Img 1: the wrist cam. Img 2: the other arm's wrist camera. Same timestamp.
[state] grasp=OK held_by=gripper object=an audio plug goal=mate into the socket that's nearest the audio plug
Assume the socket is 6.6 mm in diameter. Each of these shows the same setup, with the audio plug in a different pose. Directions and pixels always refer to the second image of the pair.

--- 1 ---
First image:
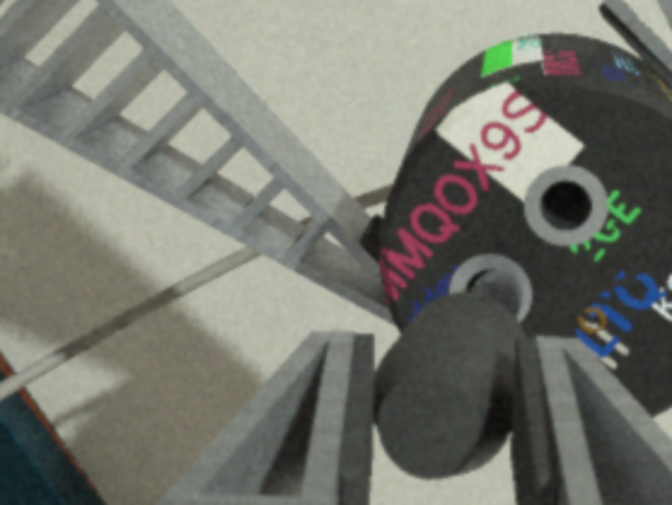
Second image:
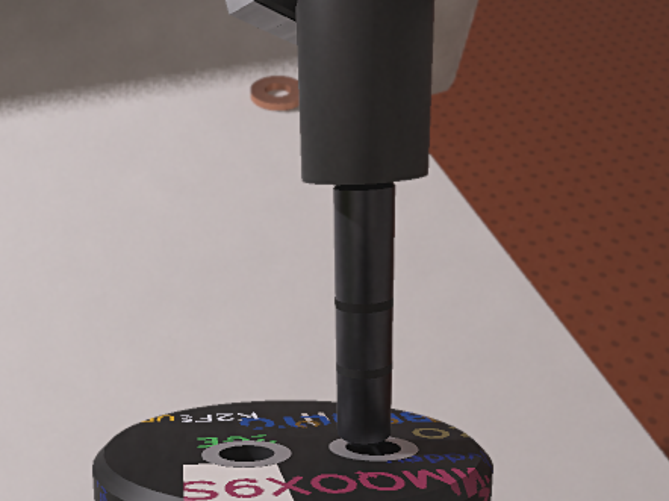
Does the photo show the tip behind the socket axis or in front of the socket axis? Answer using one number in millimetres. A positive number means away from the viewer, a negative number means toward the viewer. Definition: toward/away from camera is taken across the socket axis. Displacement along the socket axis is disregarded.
0.4
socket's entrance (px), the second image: [373, 447]

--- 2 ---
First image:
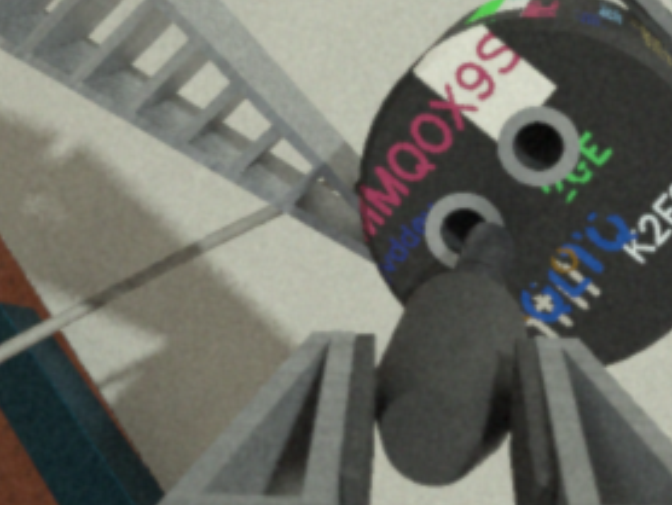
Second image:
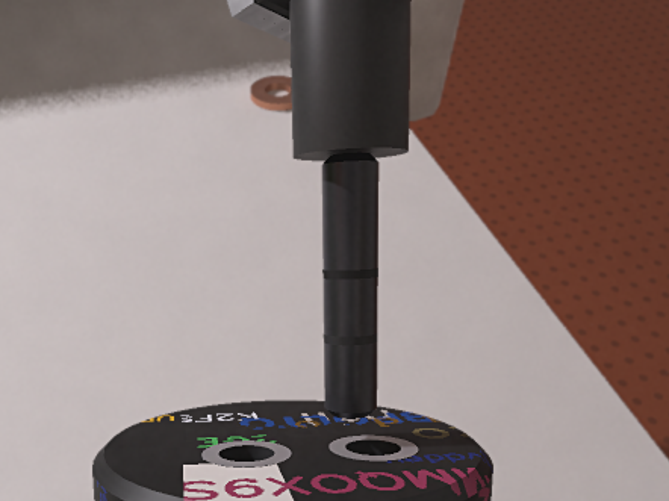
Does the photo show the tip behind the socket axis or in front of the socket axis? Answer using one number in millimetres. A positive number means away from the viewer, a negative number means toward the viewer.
2.4
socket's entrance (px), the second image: [373, 447]

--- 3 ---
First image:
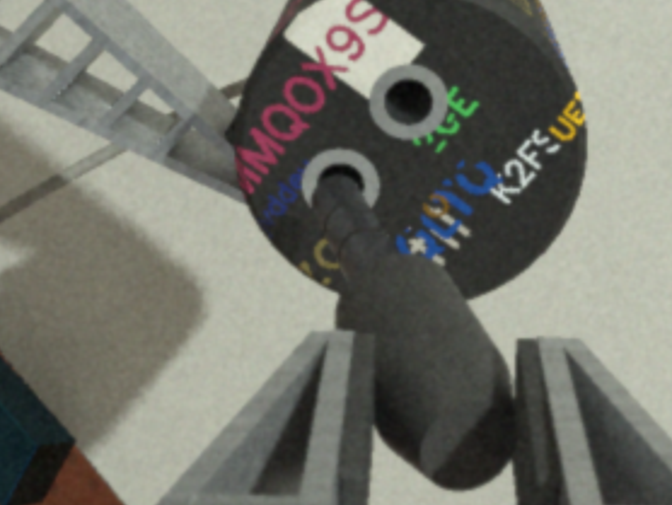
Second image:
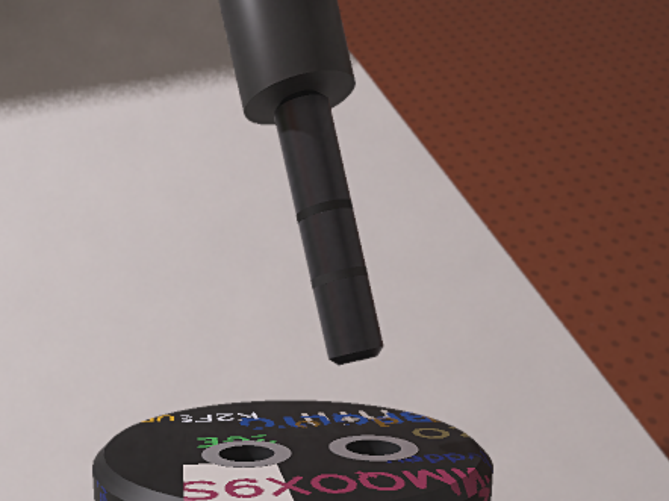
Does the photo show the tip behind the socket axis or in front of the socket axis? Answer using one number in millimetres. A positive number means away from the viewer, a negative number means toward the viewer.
-2.5
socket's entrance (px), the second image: [373, 447]

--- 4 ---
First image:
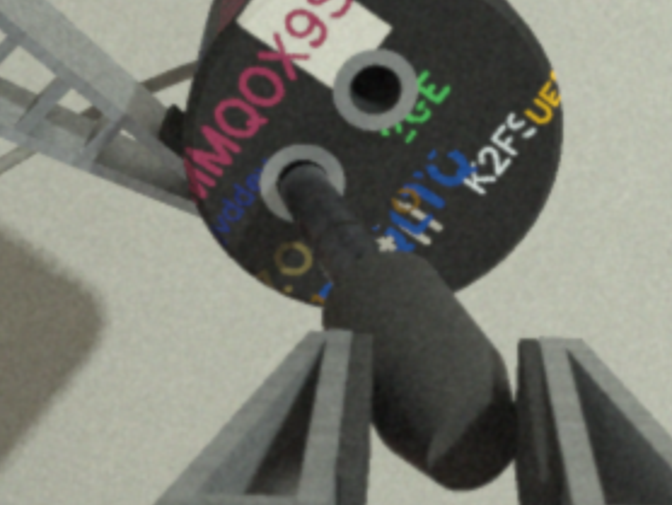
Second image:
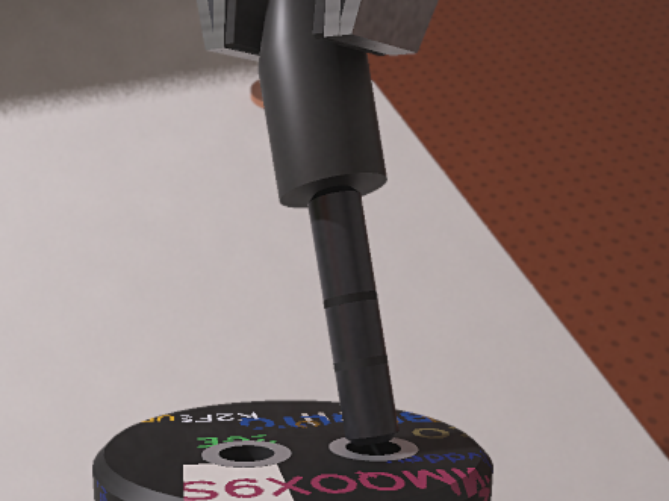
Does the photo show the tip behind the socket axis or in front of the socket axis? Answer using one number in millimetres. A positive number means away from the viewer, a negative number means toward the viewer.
0.0
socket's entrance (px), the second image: [373, 447]
